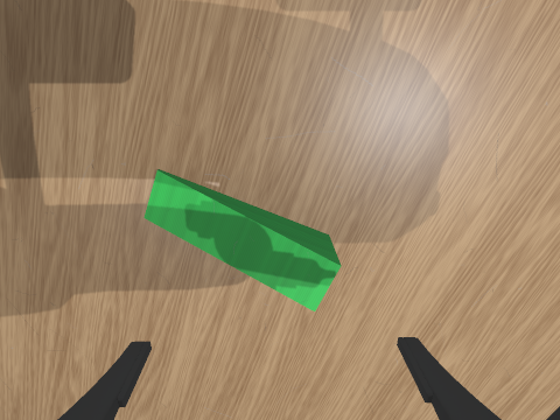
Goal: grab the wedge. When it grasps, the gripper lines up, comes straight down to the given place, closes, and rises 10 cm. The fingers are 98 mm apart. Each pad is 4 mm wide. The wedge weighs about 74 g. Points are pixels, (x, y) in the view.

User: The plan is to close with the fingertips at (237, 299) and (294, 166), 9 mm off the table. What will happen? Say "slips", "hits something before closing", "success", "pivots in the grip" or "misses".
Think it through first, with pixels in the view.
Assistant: Way in: clear.
The fingers overlap it by 19 mm from their tips.
Width at the pads: 32 mm
Once gripped, the pads press on it head-on.
Weight: about 74 g
Center of mass: (261, 243), 1 mm horizontally from the middle of where it's gripped
The pads can hold that.
Answer: success
